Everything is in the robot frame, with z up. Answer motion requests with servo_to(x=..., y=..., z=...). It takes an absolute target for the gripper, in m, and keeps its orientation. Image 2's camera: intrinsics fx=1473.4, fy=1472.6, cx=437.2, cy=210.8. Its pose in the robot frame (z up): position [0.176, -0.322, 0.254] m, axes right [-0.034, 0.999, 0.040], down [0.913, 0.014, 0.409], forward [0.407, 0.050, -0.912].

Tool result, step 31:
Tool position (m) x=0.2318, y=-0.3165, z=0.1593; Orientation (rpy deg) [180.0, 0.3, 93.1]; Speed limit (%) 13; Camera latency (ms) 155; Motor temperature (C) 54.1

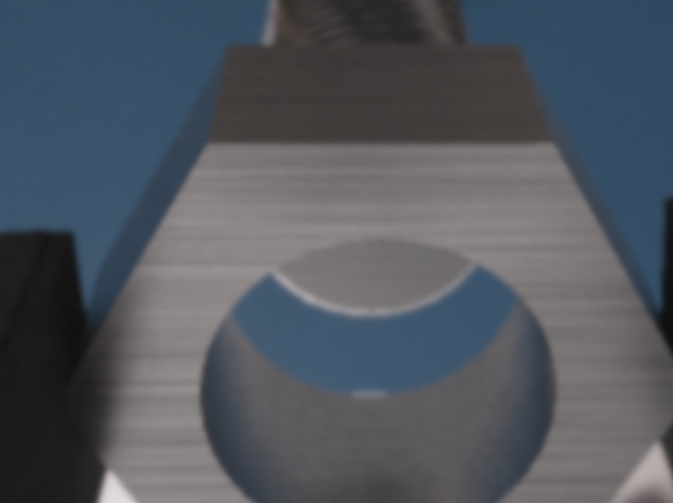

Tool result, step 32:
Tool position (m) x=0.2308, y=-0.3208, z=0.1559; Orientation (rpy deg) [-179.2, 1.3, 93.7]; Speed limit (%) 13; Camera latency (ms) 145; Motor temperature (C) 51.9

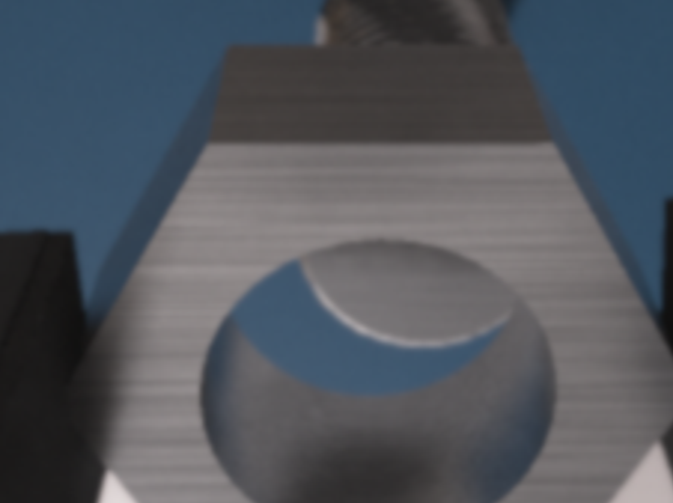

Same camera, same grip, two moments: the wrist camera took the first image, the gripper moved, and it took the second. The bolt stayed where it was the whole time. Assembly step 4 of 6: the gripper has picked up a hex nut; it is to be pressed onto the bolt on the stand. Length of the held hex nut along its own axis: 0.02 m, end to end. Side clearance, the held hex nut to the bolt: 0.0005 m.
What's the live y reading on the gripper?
-0.3208
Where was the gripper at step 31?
x=0.2318, y=-0.3165, z=0.1593
